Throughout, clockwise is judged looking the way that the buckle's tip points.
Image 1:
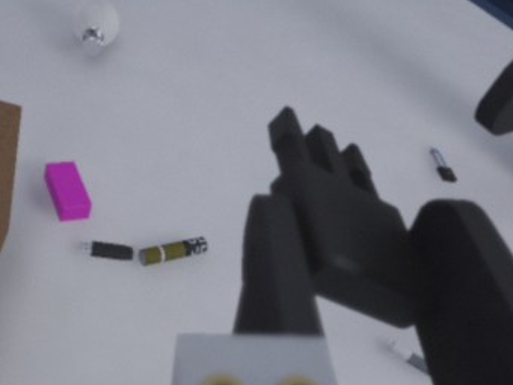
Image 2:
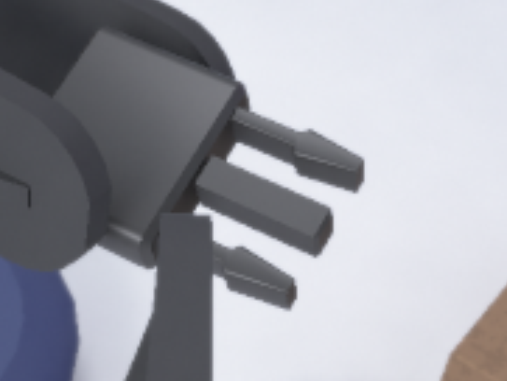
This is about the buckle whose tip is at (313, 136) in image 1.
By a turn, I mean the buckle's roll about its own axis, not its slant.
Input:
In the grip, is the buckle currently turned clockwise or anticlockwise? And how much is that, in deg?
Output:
31° clockwise
